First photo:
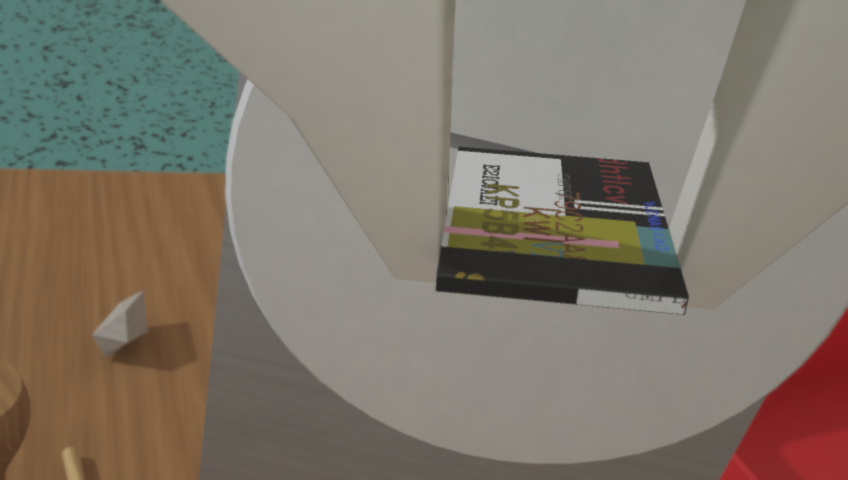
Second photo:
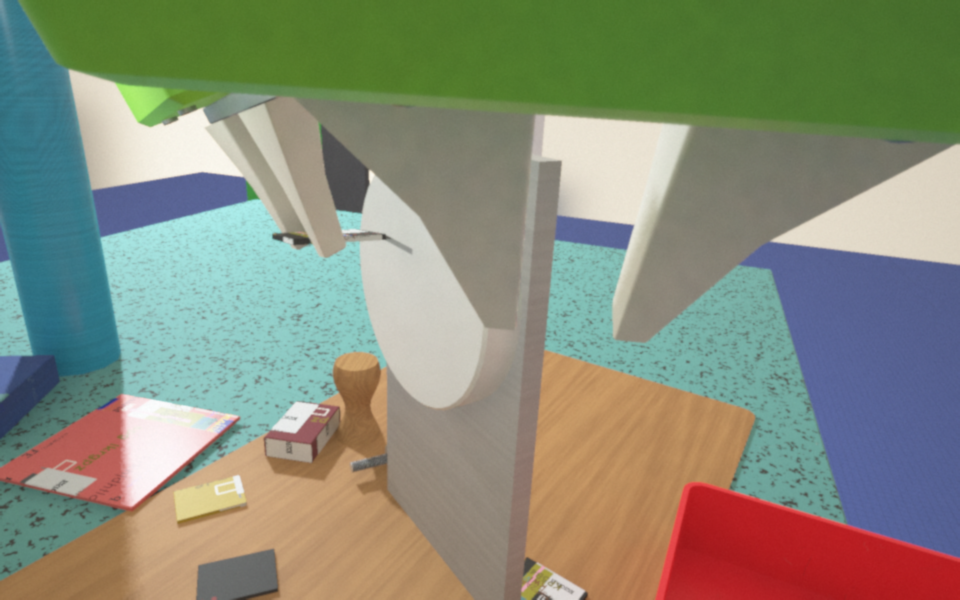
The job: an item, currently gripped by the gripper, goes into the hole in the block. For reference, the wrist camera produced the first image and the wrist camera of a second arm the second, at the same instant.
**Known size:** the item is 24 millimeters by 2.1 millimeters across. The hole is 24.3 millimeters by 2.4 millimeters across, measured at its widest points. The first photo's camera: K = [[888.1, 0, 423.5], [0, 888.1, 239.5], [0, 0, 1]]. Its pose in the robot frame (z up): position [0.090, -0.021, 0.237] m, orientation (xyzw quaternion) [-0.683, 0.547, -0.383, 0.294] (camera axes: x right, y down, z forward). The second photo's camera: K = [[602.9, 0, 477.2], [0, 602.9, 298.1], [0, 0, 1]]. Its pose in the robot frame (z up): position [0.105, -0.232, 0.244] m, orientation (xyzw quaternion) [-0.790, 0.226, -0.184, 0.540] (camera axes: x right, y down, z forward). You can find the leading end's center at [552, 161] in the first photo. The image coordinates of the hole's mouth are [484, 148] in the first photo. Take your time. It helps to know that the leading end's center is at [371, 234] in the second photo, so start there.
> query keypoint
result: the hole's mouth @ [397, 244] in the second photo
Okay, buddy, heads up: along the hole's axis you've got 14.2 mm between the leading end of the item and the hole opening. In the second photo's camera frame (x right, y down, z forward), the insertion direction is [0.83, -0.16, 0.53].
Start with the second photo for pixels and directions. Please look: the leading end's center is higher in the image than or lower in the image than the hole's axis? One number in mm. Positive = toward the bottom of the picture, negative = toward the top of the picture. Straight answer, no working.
-4.7
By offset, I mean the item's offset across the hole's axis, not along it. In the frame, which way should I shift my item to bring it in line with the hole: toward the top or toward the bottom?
bottom
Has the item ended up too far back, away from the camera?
No
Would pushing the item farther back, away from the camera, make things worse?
No
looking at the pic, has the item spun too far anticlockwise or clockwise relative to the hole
anticlockwise
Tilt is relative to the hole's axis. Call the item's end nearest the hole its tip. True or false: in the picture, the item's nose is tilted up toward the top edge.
False
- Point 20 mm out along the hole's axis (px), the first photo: [476, 217]
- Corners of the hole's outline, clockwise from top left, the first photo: [404, 121], [568, 160], [563, 174], [401, 136]
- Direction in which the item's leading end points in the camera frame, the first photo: [0.10, -0.48, 0.87]
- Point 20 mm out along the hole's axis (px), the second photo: [348, 250]
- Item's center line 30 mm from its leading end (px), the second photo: [288, 238]
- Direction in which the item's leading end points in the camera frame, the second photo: [0.83, -0.11, 0.55]
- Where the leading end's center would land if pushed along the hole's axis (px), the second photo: [407, 230]
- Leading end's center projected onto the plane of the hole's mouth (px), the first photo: [550, 116]
